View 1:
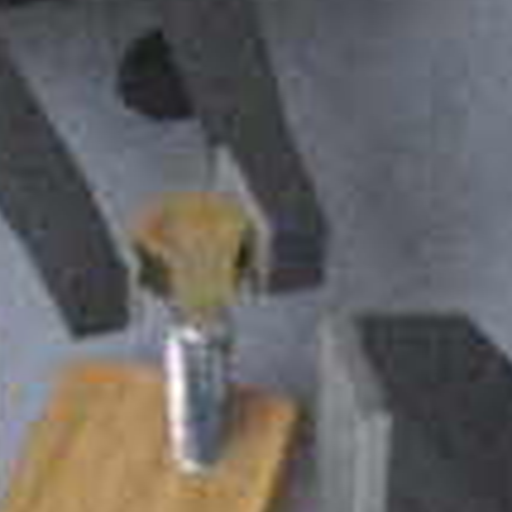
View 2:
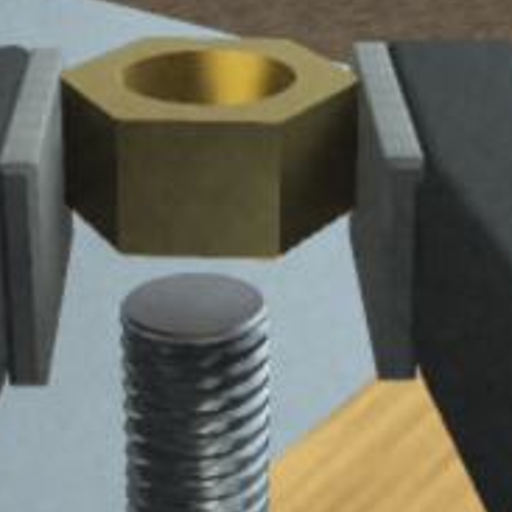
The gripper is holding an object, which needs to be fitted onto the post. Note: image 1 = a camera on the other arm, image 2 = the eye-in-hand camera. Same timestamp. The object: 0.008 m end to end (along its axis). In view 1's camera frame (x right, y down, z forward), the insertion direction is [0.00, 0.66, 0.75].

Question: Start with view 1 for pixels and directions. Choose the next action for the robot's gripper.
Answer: Shift the object 2 mm to the right and 2 mm toward the viewer. Then guide it straight on.
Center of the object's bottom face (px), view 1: (189, 268)
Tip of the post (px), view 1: (200, 313)
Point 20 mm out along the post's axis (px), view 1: (202, 214)
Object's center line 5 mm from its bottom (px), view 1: (189, 243)
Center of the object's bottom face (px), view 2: (208, 207)
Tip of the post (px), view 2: (194, 301)
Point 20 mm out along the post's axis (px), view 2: (188, 2)
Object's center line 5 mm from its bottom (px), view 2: (208, 131)
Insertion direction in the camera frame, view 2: [0.01, 0.93, 0.36]
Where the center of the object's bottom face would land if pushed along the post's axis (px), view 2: (210, 318)
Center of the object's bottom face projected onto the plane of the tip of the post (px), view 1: (189, 304)

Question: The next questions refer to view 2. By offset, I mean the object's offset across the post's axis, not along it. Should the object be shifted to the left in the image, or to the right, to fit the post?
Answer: It should be shifted to the left.

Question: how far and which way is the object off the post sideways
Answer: 1 mm right
